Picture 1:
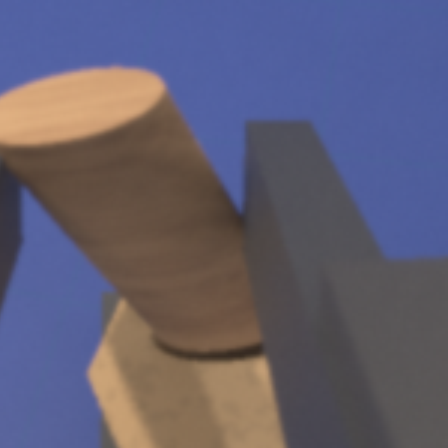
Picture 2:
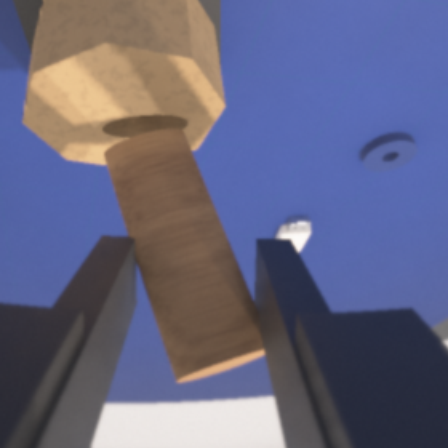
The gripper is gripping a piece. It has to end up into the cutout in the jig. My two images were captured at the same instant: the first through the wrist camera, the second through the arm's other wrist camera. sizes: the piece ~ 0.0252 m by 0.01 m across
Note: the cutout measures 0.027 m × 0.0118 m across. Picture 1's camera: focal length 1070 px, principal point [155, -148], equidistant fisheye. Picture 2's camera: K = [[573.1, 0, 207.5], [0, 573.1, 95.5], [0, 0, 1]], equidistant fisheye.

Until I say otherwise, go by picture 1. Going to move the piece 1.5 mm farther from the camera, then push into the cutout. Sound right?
No. Tilt the piece's back end 14° right, pivoting on its tip. Then make that move, and push it straight in.
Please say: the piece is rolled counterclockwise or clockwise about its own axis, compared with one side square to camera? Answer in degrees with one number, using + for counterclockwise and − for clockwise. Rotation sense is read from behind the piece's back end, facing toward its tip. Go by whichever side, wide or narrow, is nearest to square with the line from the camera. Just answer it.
-32
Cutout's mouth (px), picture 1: [226, 332]
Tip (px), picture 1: [227, 323]
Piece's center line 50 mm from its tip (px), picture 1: [124, 186]
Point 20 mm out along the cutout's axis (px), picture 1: [222, 283]
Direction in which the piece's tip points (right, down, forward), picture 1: [0.33, 0.71, 0.63]
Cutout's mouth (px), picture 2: [145, 126]
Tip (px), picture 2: [144, 143]
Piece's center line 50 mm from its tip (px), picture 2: [198, 294]
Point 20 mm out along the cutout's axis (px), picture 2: [147, 182]
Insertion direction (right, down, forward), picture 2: [-0.09, -0.78, 0.62]
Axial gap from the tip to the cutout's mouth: 7.3 mm
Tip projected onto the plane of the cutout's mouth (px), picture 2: [143, 123]
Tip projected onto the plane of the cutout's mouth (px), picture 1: [228, 339]
